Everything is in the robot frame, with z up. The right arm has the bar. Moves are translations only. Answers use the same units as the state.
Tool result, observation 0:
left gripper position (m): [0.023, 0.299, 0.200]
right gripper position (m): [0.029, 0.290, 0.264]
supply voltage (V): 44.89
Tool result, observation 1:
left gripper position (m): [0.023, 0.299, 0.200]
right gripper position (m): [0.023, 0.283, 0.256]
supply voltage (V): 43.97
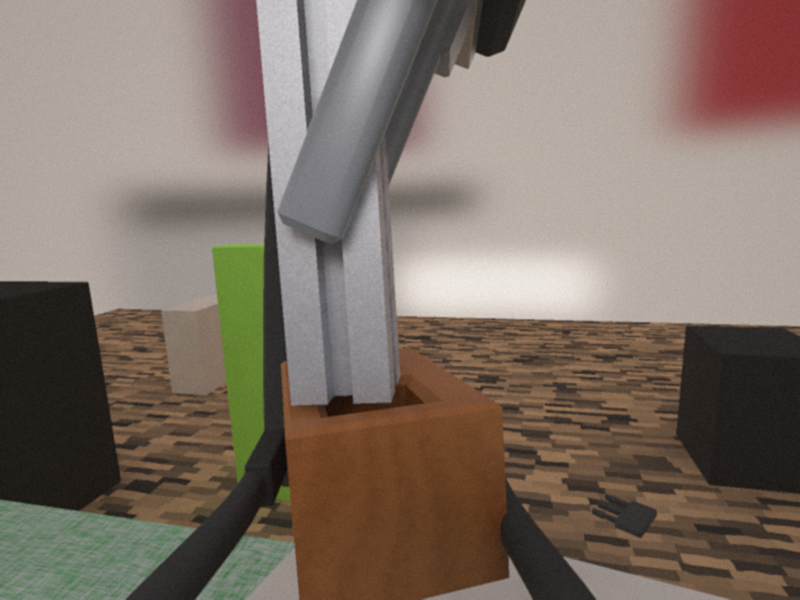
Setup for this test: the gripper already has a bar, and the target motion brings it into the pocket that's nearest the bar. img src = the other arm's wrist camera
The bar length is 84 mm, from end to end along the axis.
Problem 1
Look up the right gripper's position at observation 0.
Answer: [0.029, 0.290, 0.264]
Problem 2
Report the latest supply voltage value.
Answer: 43.97 V
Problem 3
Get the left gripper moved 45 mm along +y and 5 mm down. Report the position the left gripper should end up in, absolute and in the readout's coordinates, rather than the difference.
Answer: [0.023, 0.344, 0.195]
